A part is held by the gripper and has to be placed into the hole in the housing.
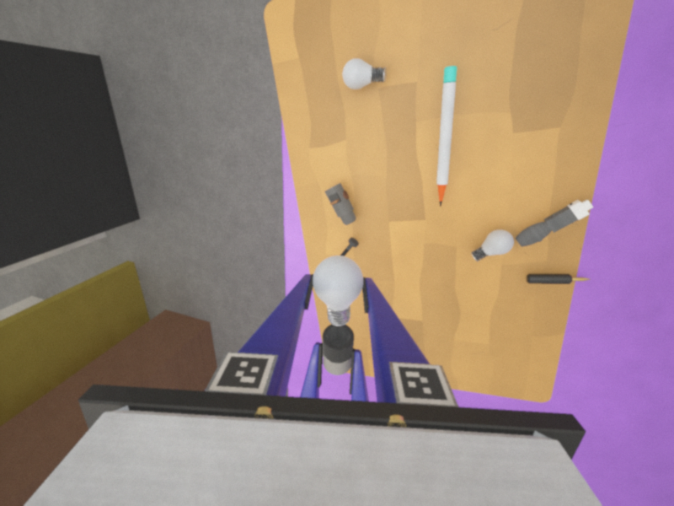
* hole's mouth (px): (338, 335)
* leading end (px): (338, 317)
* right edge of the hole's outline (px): (350, 336)
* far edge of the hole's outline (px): (338, 325)
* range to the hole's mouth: 19.3 cm
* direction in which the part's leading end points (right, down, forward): [0.02, 0.79, 0.62]
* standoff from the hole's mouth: 10 mm
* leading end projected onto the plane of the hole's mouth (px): (338, 327)
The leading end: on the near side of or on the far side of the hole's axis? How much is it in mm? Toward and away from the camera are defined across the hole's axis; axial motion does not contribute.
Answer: far side, 6 mm
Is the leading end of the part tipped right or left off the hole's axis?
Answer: right
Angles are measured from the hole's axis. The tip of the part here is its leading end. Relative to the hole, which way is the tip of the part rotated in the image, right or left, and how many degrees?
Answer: Right, 2 degrees
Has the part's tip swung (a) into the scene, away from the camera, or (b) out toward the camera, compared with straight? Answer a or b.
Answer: b
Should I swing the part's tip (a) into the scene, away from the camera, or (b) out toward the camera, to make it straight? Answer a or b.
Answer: a
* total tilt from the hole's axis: 3°
